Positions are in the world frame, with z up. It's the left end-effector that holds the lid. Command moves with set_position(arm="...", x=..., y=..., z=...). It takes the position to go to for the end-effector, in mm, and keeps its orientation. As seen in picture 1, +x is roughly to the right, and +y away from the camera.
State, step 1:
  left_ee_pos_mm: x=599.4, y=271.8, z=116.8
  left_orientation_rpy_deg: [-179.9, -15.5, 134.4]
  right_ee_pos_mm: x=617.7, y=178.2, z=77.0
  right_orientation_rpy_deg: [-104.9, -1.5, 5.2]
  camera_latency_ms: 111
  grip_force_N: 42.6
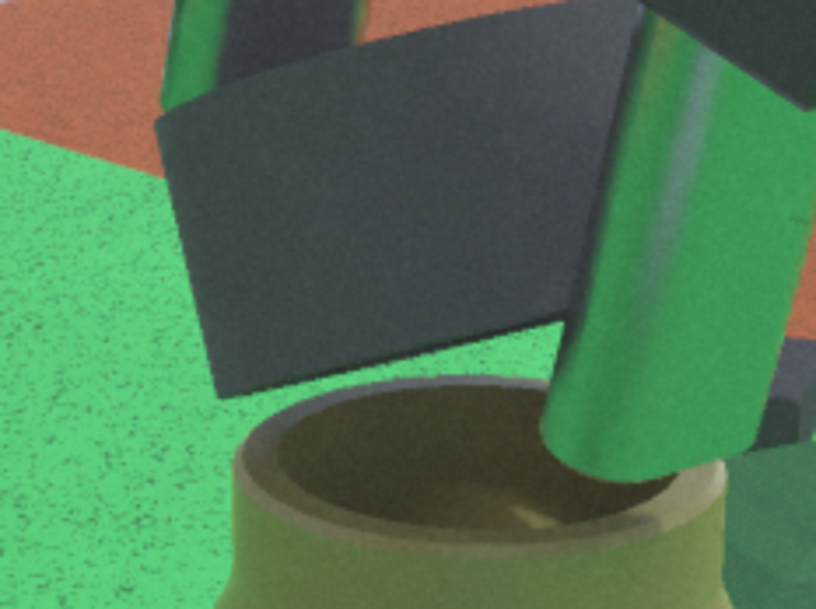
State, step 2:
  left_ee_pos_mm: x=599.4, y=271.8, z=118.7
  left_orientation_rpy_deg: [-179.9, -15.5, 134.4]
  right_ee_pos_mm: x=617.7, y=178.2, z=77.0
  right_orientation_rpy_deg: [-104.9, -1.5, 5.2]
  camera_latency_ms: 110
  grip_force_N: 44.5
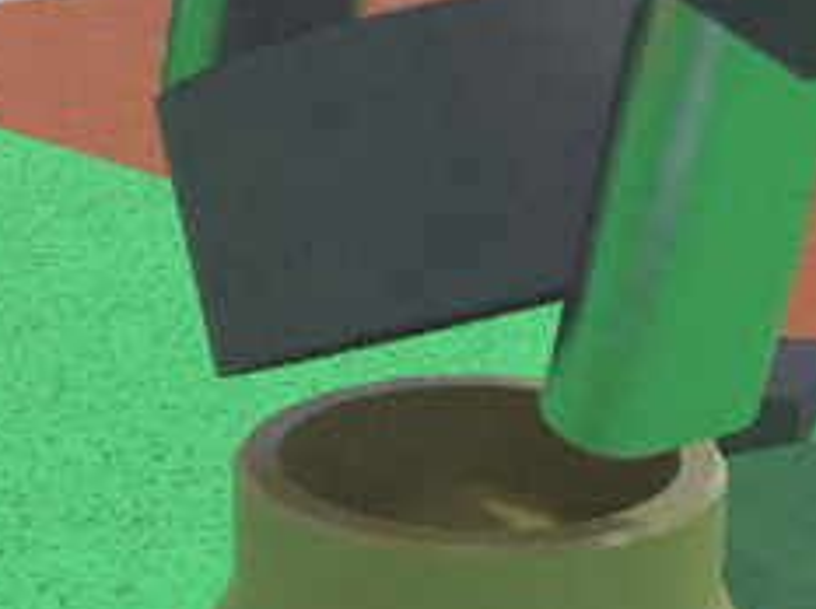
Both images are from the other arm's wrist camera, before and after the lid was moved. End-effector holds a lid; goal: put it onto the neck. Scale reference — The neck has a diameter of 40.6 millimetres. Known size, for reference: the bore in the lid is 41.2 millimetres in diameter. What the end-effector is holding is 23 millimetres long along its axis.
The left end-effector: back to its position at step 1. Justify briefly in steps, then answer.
Now at x=599.4, y=271.8, z=118.7
Move by x=0.0, y=0.0, z=-1.9
x: 599.4 + 0.0 = 599.4
y: 271.8 + 0.0 = 271.8
z: 118.7 - 1.9 = 116.8
So: set_position(arm="left", x=599.4, y=271.8, z=116.8)
